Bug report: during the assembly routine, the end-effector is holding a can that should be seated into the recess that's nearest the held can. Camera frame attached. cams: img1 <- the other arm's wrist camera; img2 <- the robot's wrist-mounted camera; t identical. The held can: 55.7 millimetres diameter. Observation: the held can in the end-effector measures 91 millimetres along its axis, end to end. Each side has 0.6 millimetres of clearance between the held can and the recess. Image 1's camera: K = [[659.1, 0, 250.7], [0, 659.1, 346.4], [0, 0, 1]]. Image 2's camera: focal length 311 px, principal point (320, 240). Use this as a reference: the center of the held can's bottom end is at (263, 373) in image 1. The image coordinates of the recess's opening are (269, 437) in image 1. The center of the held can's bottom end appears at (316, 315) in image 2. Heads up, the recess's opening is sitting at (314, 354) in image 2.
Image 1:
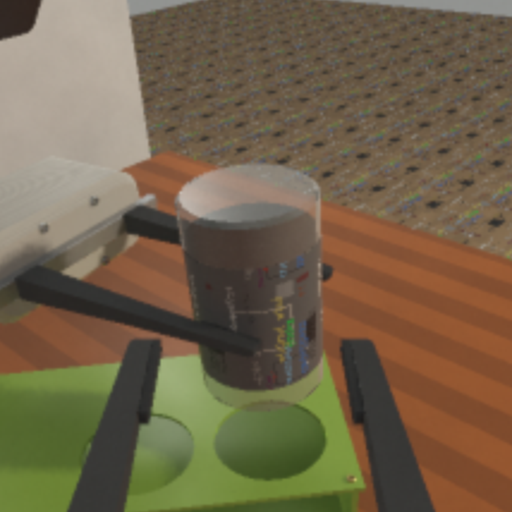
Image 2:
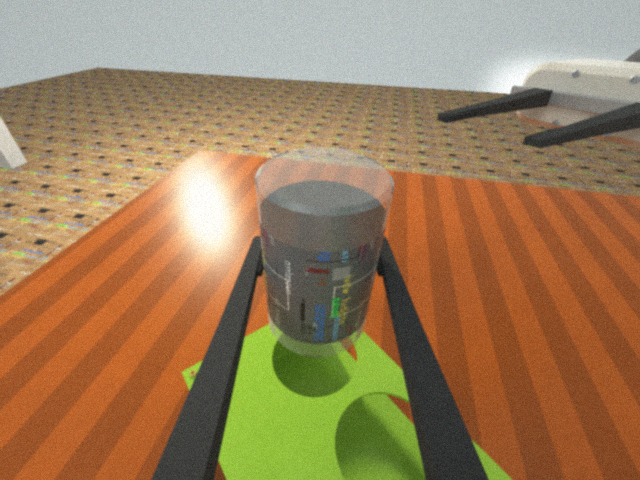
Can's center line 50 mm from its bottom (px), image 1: (255, 281)
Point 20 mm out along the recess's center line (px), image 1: (268, 407)
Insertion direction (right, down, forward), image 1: [0.06, 0.80, 0.60]
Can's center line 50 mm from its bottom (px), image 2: (320, 250)
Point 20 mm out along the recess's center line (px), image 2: (315, 336)
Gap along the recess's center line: 41.8 mm
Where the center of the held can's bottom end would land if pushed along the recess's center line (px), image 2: (316, 355)
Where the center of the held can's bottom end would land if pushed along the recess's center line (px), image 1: (267, 438)

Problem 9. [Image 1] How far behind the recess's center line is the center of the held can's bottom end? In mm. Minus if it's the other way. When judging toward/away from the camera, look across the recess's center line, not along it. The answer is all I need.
-0.3

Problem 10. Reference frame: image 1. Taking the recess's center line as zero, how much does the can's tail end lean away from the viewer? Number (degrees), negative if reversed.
-1

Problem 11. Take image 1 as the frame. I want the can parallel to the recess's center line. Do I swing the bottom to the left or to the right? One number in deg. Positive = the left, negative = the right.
1
